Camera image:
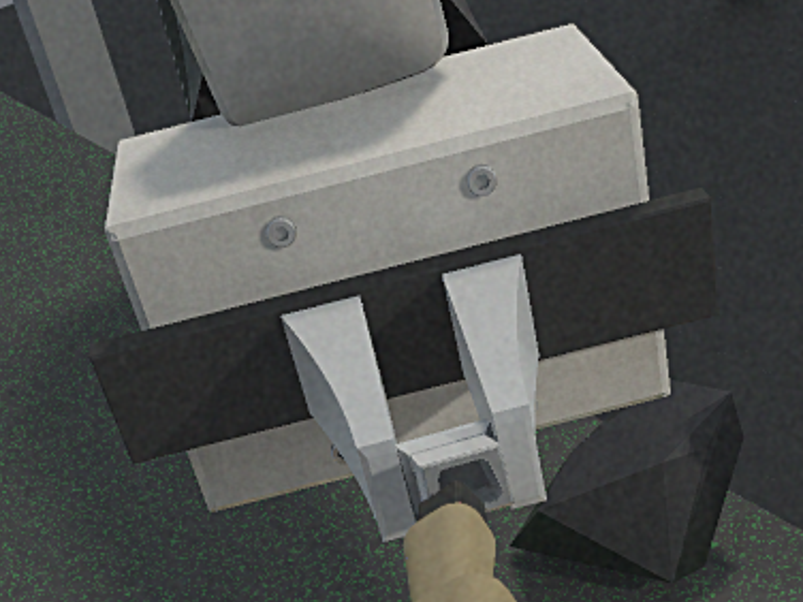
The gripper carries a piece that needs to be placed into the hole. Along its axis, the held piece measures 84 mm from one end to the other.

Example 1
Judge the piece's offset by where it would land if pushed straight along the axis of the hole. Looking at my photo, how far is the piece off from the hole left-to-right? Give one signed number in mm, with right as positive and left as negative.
-4.5 mm
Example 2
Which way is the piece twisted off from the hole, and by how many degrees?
Counterclockwise, 18.5°
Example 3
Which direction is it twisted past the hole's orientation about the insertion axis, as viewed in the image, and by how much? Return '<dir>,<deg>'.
counterclockwise,18.5
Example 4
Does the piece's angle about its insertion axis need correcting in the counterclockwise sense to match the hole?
No.
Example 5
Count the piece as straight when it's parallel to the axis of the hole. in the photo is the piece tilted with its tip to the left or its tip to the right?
right
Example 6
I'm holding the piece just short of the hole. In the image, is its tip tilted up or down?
Up
